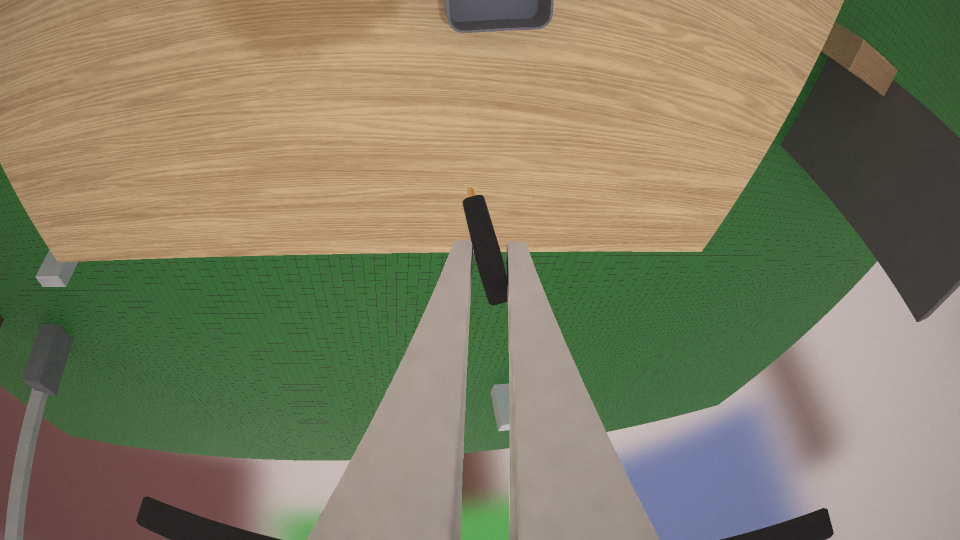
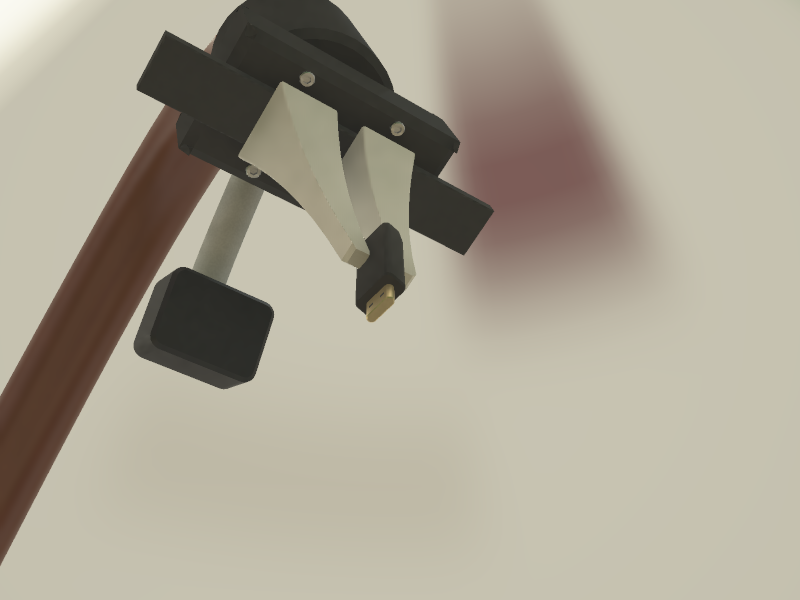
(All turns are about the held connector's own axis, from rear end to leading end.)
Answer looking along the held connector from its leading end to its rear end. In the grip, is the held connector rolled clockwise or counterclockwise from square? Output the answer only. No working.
clockwise
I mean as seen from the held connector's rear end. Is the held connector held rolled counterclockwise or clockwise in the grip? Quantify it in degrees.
counterclockwise, 11°
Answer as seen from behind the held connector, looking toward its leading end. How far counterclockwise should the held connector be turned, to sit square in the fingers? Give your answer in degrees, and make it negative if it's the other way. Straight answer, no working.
-11
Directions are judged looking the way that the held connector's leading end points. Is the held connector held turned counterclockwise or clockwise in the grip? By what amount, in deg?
counterclockwise, 11°
